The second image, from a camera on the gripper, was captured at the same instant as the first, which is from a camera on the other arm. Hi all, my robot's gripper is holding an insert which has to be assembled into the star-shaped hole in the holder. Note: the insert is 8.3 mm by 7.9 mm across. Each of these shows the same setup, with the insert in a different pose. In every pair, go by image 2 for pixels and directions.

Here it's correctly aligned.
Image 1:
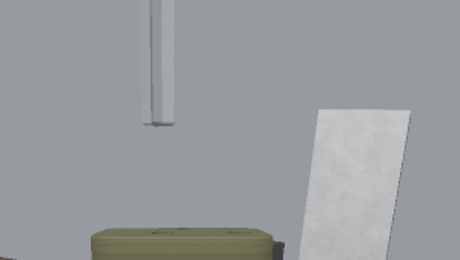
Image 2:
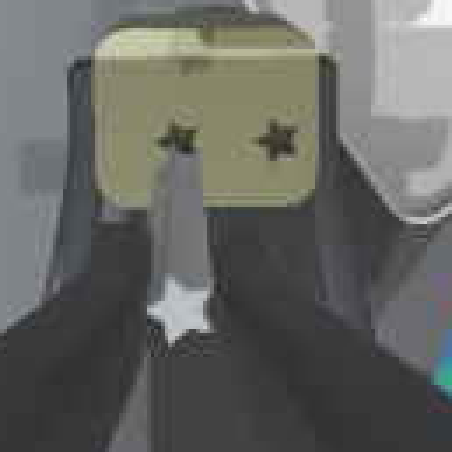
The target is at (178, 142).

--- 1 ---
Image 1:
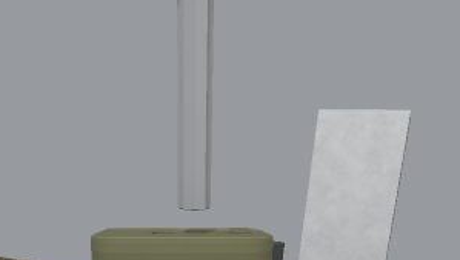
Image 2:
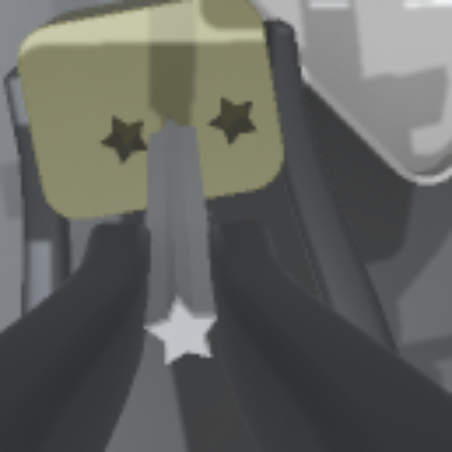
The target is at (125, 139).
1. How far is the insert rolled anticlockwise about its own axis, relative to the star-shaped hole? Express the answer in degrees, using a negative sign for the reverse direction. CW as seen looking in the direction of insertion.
-18
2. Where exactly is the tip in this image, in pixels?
(173, 137)
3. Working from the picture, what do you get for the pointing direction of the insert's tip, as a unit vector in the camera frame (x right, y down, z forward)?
[0.00, -0.30, 0.95]

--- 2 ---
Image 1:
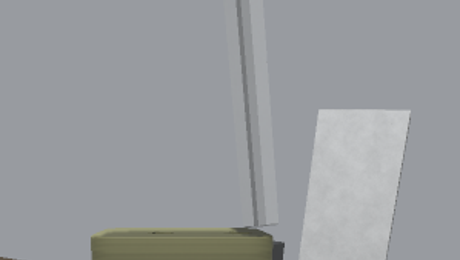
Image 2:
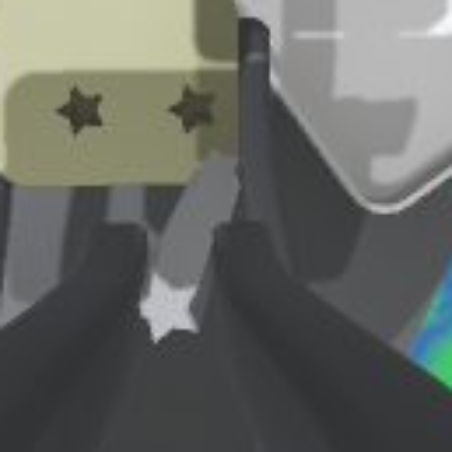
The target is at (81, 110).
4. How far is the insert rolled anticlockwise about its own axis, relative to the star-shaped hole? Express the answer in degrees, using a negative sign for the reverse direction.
0
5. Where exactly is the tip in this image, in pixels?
(220, 169)
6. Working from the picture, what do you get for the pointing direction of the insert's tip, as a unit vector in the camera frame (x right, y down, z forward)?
[0.13, -0.19, 0.97]
